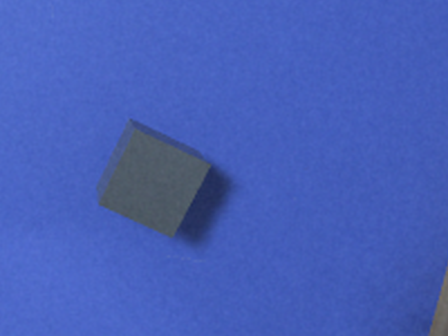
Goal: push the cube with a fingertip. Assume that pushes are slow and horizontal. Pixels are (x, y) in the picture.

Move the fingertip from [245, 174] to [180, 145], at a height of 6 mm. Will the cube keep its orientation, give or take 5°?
No.
